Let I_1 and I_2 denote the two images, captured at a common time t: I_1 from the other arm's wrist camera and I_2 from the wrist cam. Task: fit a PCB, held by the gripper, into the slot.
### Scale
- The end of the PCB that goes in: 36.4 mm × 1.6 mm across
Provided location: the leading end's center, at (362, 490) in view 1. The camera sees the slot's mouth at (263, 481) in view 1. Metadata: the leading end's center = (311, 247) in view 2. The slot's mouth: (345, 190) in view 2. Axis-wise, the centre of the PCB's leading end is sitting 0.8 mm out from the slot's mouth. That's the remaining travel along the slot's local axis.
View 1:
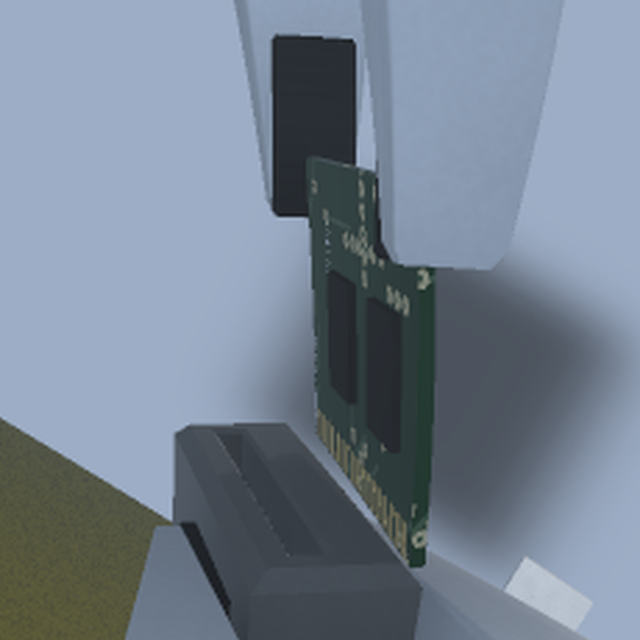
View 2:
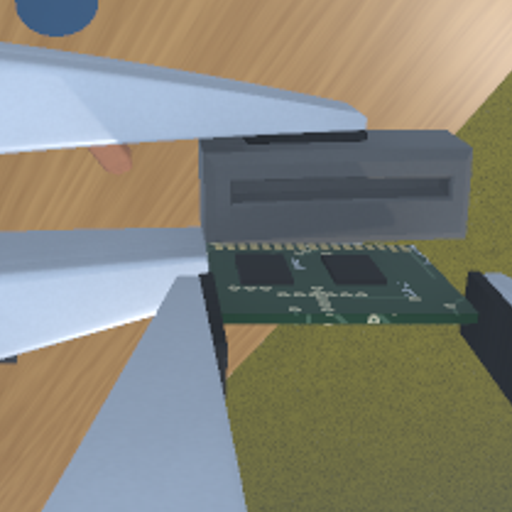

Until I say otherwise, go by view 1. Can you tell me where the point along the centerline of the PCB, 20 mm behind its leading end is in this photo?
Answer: (363, 311)
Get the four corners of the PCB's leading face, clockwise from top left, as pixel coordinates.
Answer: (315, 434), (327, 433), (424, 568), (408, 569)
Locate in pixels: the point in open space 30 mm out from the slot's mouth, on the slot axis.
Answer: (273, 213)
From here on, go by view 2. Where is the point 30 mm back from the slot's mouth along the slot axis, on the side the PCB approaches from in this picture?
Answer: (393, 254)
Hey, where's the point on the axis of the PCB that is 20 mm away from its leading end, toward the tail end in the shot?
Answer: (332, 284)
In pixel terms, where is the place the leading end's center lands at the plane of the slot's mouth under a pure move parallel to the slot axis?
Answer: (310, 246)
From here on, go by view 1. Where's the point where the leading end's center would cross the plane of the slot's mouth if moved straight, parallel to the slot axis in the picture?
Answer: (362, 497)
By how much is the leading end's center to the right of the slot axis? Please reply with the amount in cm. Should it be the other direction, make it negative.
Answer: +1.12
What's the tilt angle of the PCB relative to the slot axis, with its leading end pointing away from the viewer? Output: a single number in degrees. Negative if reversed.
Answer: +3.3
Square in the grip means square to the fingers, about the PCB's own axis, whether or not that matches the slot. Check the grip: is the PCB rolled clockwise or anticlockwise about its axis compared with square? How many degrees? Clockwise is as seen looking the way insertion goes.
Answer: clockwise, 0.1°
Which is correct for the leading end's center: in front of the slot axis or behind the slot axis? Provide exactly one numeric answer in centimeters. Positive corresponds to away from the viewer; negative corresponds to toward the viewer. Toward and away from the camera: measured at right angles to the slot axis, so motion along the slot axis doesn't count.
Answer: -0.25
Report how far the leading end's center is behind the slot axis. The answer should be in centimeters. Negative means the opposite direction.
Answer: -0.25
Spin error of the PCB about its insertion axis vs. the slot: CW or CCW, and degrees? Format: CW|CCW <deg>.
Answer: CW 2.1
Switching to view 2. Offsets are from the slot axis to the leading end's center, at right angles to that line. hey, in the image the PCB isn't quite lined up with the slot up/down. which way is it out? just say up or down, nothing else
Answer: down
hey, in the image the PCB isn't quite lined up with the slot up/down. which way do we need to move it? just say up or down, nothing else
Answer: up
